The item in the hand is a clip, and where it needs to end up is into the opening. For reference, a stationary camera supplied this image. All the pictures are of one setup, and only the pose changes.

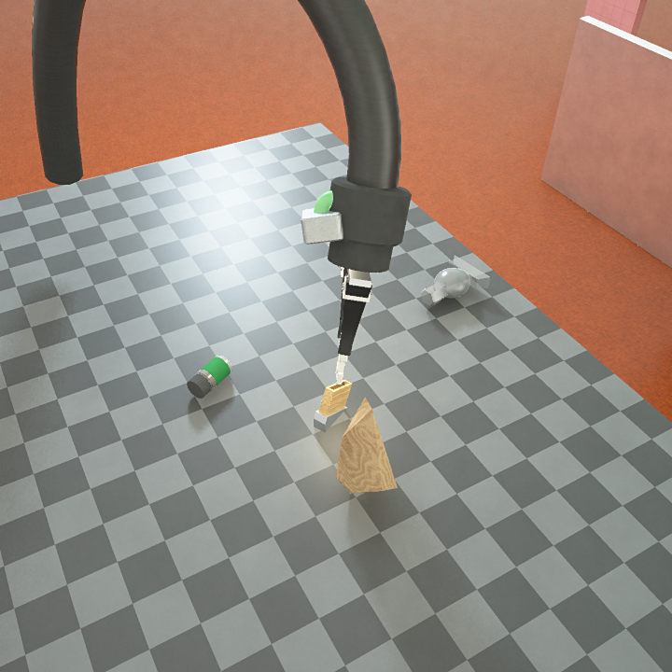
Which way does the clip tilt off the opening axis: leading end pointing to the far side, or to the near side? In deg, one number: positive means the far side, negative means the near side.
+1
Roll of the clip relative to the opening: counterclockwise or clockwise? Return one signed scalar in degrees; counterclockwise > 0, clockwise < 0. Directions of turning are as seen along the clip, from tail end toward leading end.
+31
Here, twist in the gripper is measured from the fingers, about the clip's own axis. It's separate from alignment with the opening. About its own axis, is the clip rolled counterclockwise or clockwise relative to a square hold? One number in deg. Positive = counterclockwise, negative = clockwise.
0
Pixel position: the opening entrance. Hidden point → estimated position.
(339, 385)
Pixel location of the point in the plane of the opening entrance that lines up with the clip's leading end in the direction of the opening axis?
(336, 383)
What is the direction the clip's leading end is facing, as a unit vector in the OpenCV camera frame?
[-0.16, 0.93, 0.33]
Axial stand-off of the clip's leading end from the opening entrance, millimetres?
6.2 mm

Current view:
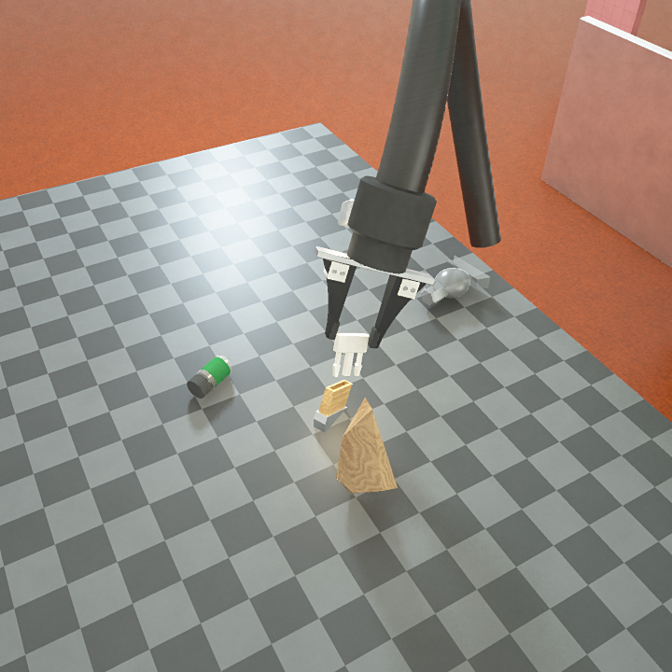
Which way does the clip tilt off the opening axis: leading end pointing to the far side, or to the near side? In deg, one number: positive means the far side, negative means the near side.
-6
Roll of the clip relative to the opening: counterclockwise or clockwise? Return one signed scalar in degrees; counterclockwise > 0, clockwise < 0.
-28
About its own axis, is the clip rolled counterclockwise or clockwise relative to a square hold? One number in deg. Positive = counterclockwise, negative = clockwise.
+22
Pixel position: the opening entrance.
(339, 385)
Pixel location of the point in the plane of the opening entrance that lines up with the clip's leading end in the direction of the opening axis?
(343, 383)
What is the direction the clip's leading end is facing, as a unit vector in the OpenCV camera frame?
[-0.16, 0.97, 0.21]
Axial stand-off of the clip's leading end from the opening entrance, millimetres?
9.1 mm

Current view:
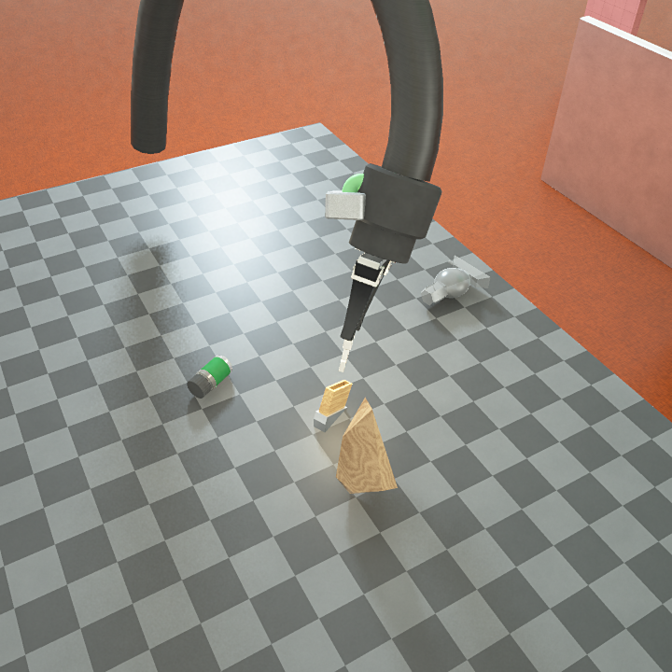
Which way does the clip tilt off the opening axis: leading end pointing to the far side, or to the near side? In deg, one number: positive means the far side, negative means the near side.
+4
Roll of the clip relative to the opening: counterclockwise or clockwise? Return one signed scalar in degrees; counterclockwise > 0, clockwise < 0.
+24
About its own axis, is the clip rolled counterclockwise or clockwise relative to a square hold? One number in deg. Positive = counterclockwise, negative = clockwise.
+5
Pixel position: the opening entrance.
(339, 385)
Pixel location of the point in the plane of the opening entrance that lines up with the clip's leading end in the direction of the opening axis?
(336, 384)
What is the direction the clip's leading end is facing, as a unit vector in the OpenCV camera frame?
[-0.21, 0.90, 0.38]
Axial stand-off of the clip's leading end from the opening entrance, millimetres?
20.6 mm

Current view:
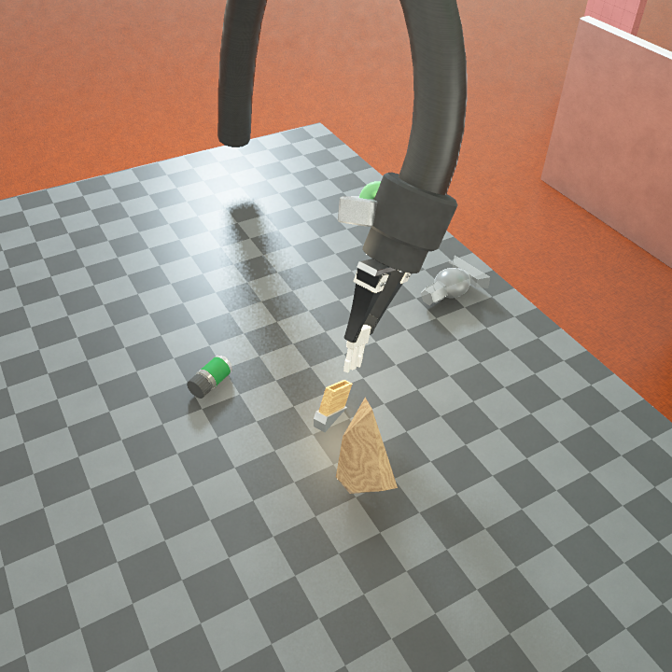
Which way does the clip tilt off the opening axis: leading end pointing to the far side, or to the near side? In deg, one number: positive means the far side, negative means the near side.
-2
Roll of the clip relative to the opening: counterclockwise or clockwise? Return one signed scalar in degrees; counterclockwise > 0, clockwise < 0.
+2
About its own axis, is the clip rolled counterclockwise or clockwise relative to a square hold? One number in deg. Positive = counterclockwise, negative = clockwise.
-3
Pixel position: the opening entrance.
(339, 385)
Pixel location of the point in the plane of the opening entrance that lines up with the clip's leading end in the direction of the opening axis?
(347, 382)
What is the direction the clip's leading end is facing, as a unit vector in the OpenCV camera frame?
[-0.19, 0.94, 0.27]
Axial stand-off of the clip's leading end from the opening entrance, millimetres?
15.9 mm

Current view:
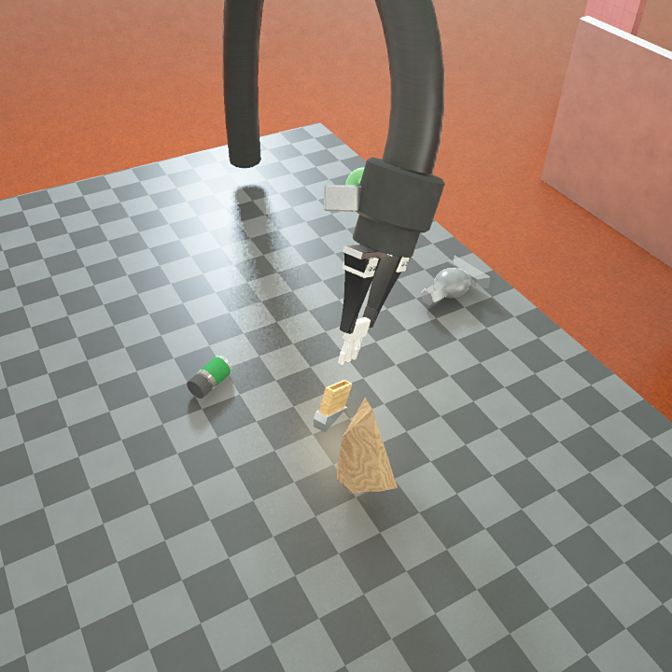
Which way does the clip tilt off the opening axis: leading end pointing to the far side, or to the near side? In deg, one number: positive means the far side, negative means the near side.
0
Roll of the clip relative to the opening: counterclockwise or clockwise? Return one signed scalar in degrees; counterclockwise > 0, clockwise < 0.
0
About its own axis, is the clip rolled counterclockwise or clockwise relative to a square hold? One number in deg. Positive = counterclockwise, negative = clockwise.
0
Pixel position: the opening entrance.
(339, 385)
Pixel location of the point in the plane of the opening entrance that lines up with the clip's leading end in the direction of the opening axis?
(339, 385)
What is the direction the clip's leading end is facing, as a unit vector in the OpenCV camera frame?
[-0.28, 0.91, 0.31]
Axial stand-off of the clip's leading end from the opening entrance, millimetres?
26.9 mm

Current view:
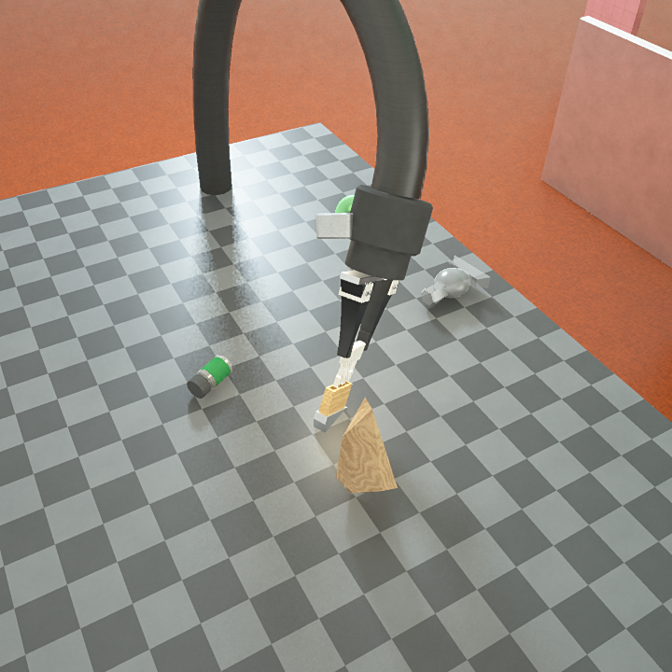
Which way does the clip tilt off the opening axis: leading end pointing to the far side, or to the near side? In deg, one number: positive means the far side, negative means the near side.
+1
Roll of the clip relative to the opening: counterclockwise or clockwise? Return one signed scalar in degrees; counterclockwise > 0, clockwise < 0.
+4
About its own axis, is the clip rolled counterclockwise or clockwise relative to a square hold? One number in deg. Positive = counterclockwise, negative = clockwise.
0
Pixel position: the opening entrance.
(339, 385)
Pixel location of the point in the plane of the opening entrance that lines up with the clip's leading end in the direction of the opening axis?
(340, 384)
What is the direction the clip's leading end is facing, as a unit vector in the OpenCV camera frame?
[-0.32, 0.89, 0.33]
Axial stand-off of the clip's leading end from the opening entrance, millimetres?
1.6 mm

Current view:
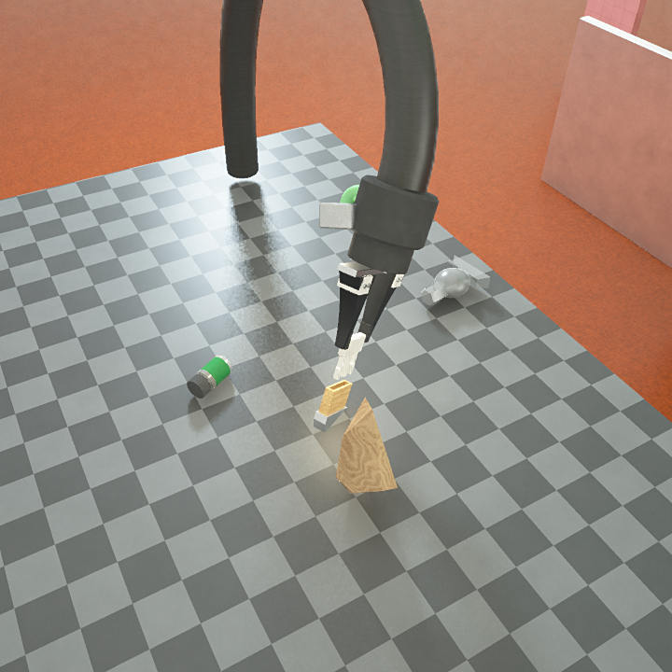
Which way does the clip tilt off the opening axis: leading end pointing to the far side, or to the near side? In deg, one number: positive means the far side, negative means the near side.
0
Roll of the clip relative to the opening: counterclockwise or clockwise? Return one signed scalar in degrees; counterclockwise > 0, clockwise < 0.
0
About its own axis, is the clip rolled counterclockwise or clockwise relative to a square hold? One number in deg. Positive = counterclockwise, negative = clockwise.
0
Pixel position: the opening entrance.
(339, 385)
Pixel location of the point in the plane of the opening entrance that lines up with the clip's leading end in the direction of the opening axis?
(339, 385)
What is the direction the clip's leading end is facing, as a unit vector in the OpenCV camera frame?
[-0.28, 0.91, 0.31]
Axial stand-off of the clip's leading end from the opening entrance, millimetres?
10.6 mm

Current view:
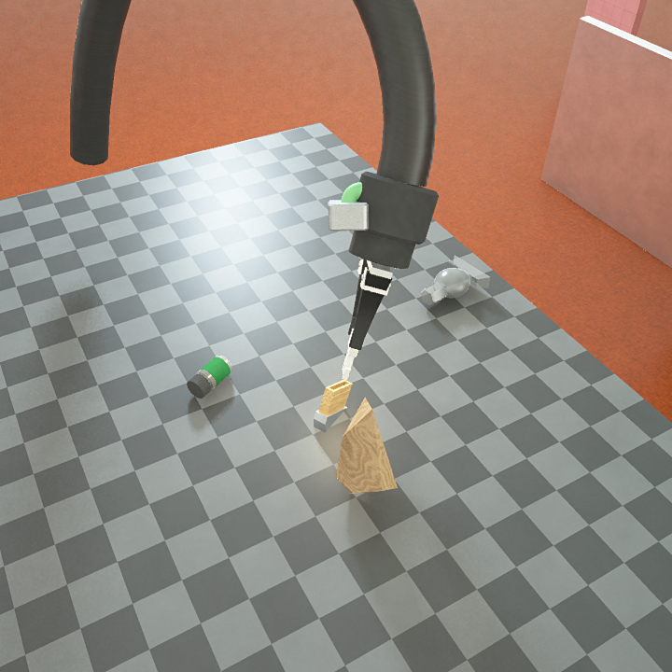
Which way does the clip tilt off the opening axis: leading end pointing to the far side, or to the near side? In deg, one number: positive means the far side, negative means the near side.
-2
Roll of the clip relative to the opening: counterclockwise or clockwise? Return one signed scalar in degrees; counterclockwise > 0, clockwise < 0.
+29
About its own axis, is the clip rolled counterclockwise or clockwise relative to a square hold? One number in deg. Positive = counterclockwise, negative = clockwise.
0
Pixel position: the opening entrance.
(339, 385)
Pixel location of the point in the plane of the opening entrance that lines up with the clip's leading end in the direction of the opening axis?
(340, 387)
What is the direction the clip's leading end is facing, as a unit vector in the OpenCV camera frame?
[-0.27, 0.92, 0.28]
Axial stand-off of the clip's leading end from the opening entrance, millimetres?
14.2 mm
